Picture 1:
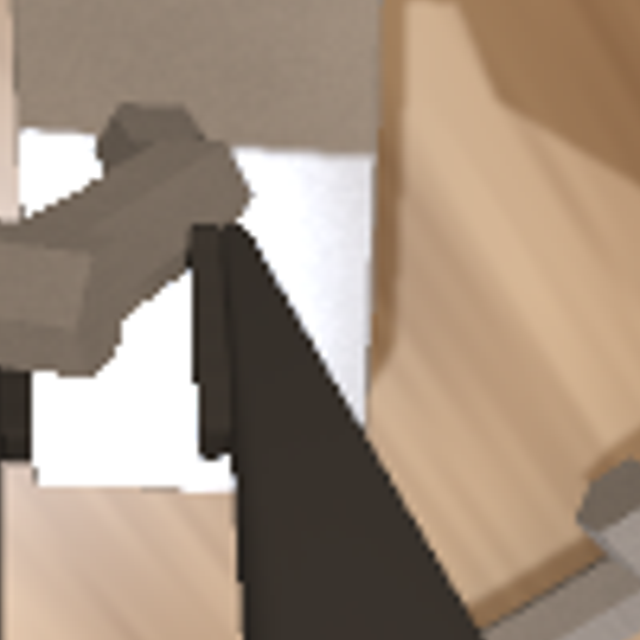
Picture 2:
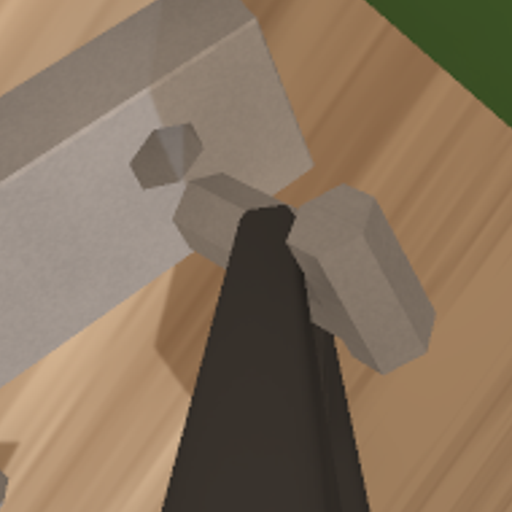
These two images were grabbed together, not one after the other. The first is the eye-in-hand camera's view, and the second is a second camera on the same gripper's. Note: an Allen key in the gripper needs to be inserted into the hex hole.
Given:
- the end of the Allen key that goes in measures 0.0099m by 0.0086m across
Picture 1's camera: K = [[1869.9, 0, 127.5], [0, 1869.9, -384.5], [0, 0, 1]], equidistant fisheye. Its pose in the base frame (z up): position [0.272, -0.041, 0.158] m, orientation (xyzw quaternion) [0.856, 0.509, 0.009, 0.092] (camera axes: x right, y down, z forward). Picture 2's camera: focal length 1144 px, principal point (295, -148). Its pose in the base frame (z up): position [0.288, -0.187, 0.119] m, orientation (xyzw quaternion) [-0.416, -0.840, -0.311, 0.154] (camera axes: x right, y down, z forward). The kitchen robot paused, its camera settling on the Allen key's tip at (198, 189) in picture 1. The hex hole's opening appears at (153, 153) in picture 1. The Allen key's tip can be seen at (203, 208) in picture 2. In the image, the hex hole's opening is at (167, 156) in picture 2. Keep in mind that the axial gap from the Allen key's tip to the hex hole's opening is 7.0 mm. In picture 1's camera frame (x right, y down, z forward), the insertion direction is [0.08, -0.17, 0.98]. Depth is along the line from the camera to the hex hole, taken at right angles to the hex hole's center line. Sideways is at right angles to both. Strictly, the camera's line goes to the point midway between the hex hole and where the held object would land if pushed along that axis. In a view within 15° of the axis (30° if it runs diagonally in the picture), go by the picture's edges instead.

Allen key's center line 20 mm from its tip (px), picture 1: (108, 249)
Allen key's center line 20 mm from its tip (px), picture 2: (298, 260)
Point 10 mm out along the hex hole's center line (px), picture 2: (202, 204)
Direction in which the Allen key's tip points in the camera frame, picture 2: [-0.60, -0.04, 0.80]
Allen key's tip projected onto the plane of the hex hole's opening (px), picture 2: (178, 174)
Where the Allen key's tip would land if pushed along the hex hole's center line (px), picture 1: (202, 151)

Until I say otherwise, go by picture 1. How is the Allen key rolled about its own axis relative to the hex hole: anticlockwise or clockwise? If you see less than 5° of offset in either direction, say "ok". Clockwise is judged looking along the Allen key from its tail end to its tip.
ok

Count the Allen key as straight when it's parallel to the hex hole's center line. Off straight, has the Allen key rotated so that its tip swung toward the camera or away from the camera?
Away from the camera

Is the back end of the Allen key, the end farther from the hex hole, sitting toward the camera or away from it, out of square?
Toward the camera

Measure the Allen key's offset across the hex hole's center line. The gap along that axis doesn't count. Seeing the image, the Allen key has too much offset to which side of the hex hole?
The right

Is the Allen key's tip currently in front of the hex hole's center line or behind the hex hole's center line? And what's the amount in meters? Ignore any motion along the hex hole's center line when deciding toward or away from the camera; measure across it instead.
In front, 0.0007 m

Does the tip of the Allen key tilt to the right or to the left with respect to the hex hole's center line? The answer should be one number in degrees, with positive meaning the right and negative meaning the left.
18

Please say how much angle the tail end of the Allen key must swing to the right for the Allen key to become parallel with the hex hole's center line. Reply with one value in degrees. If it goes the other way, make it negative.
18
